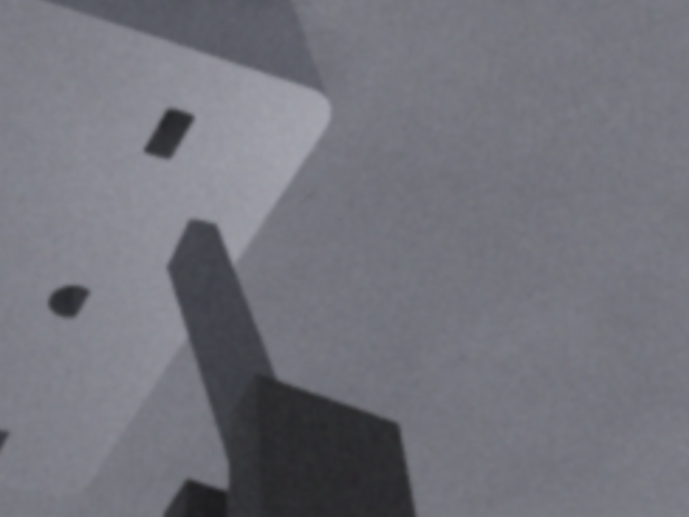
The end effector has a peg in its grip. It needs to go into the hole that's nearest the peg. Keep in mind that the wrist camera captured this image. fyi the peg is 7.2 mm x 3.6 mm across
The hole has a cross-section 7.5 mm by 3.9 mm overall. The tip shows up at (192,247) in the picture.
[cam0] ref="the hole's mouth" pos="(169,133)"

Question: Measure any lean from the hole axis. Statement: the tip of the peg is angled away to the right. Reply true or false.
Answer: false
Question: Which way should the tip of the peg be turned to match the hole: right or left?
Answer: Right
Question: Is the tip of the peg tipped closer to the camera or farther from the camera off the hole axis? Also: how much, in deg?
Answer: 8.3 degrees farther
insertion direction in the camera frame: [-0.19, -0.65, 0.74]
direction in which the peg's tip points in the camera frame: [-0.25, -0.52, 0.82]
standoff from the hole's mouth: 20 mm
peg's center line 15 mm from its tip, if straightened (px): (213,347)
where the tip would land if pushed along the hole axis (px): (168,133)
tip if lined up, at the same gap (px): (193,247)
